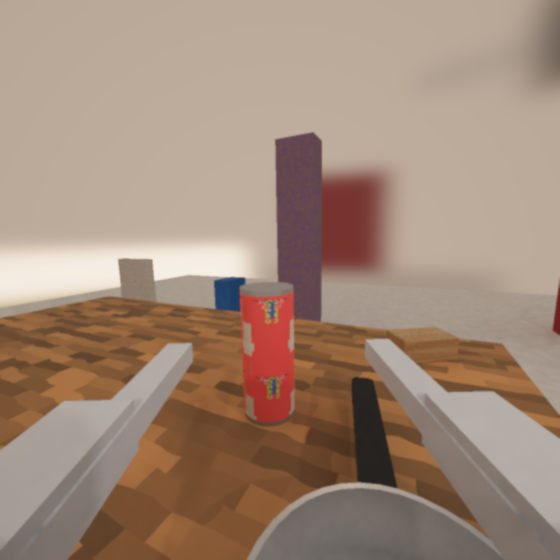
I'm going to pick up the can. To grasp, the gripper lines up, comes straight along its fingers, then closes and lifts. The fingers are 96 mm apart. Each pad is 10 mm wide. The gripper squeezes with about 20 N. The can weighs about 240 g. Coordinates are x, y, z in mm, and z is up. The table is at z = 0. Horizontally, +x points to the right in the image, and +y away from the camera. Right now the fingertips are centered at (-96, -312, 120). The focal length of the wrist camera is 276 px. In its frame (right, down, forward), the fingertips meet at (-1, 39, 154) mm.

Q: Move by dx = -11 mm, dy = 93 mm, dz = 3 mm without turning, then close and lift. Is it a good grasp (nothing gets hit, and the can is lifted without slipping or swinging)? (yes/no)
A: no

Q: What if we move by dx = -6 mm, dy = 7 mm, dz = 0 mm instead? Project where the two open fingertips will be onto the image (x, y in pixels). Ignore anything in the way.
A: (186, 347) and (351, 343)

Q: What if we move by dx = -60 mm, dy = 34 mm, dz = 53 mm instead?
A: (110, 255) and (258, 252)
